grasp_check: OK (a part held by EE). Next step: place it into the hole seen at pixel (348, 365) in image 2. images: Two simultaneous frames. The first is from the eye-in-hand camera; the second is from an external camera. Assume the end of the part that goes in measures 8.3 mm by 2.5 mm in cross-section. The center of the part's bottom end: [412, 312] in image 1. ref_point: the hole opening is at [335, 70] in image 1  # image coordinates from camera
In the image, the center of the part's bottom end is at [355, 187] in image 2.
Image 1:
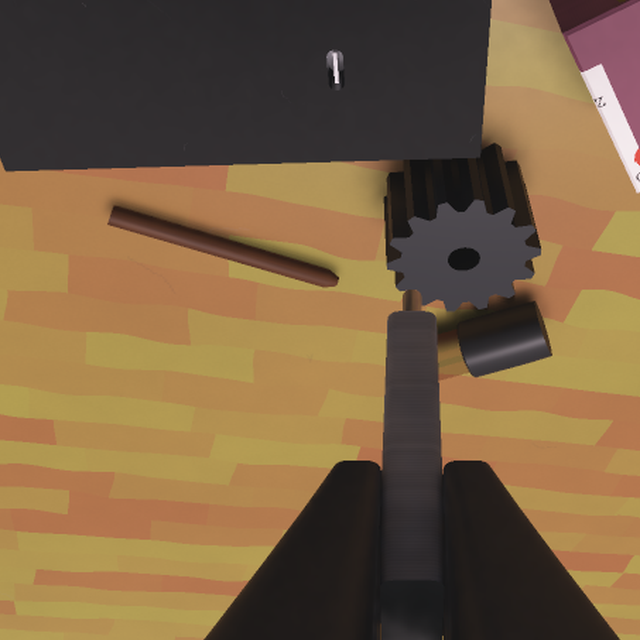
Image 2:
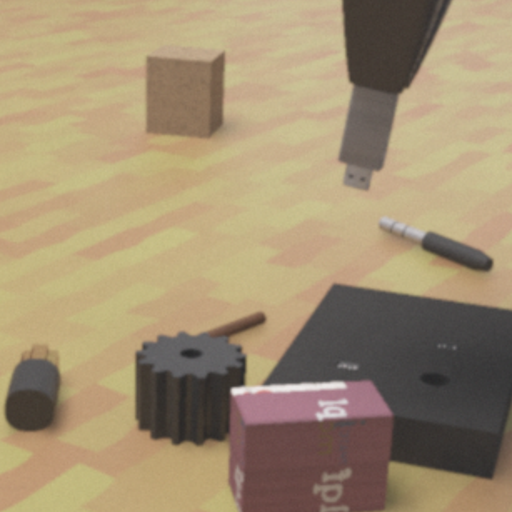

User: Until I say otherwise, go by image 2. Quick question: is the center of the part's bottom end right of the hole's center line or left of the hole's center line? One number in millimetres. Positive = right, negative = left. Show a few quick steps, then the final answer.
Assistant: Leading end at [355, 187], hole at [348, 365]
Gap along the axis ≈ 63.3 mm
Pushed straight in, it lands at [341, 379]
Its miss has a component of 6.0 px left
Scale that way ≈ 3.13 px/mm
Offset = 6.0 / 3.13 = 1.9 mm
So: -1.9
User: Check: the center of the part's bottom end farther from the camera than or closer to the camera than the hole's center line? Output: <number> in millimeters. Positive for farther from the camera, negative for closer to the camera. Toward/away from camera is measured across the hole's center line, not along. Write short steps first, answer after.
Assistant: Image 2: leading end at [355, 187], hole at [348, 365]
Image 1: leading end at [412, 312], hole at [335, 70]
Let g be the gap along the axis, d the offset away from image 2's camera, and s the offset to the right in image 2
s ≈ -1.9 mm
In image 2 it looks 52.6 mm out along the axis: 0.91 g + 0.42 d = 52.6
In image 1 it looks 11.4 mm across the axis (right is positive): -0.96 d - 0.28 s = 11.4
Solving: g = 63.0 mm, d = -11.3 mm
So: -11.3
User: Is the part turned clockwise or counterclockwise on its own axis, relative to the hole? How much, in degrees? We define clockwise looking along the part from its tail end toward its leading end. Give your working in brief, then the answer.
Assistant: Across its leading end, its midline runs from [342, 184] to [368, 190]
Matched to the hole, that would run from [342, 184] to [368, 190]
So it's rolled about 0°
So: 0°
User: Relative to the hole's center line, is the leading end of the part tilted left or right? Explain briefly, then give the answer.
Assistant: Leading end at [355, 187]
20 mm back along its center line: [369, 122]
If it were straight, that would be at [360, 121]
The difference has a component of 9.2 px right
At about 3.43 px/mm, that's 9.2 / 3.43 = 2.7 mm
Its tail end leans asin(2.7 / 20) = 8° that way, so its leading end points left
So: left
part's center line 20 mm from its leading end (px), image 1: [412, 427]
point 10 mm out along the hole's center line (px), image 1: [334, 99]
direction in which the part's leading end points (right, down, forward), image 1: [0.00, -0.55, 0.83]
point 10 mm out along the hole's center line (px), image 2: [350, 336]
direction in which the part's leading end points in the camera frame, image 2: [-0.18, 0.93, 0.33]
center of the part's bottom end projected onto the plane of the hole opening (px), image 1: [394, 67]
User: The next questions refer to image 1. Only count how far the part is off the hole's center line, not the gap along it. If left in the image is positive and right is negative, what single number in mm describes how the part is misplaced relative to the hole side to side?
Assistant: -11.4 mm
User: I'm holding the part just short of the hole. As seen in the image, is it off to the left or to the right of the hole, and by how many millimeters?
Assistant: To the right, 11.4 mm
